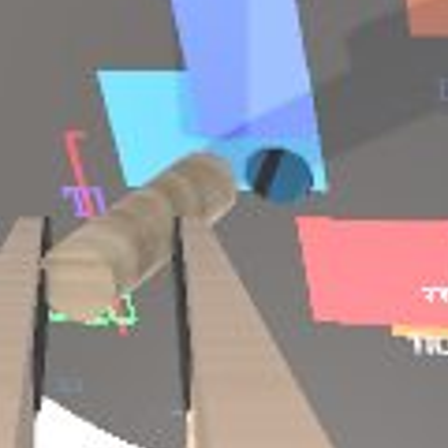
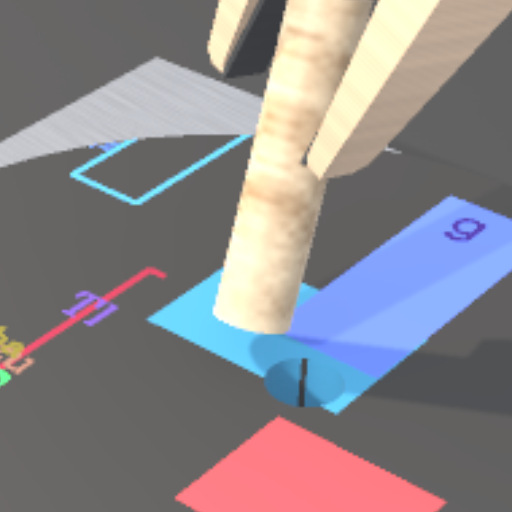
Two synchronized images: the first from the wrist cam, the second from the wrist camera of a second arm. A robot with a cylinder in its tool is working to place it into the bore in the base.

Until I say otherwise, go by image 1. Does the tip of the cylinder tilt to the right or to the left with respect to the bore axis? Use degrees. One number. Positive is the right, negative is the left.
+12

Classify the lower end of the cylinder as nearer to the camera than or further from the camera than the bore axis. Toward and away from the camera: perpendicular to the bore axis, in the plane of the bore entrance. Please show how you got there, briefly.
Image 1: tip at (204, 184), bore at (278, 175)
Image 2: tip at (251, 320), bore at (304, 382)
Let g be the gap along the axis, d the offset away from image 1's camera, and s the offset to the right in image 1
s ≈ -8.5 mm
In image 1 it looks 4.5 mm out along the axis: 0.64 g + 0.77 d + 0.03 s = 4.5
In image 2 it looks 6.7 mm out along the axis: 0.8 g - 0.31 d - 0.52 s = 6.7
Solving: g = 4.0 mm, d = 2.9 mm
Answer: further

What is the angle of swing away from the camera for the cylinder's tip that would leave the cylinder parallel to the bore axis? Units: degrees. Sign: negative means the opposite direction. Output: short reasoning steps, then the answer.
Tip at (204, 184)
30 mm back along its center line: (109, 257)
If it were straight, that would be at (135, 341)
The difference has a component of 54.5 px nearer to the camera
At about 5.98 px/mm, that's 54.5 / 5.98 = 9.1 mm
Its rear end leans asin(9.1 / 30) = 18° that way, so its tip points further from the camera
Answer: -18
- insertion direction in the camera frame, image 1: [0.31, -0.64, 0.70]
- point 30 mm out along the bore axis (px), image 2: (323, 156)
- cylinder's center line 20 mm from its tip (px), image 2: (292, 155)
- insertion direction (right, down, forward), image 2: [0.01, 0.80, 0.60]
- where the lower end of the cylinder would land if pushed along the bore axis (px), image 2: (250, 347)
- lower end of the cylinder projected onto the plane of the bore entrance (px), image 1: (212, 166)

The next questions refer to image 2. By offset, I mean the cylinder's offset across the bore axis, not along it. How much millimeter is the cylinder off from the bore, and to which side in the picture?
6.6 mm to the left

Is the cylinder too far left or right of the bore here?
left
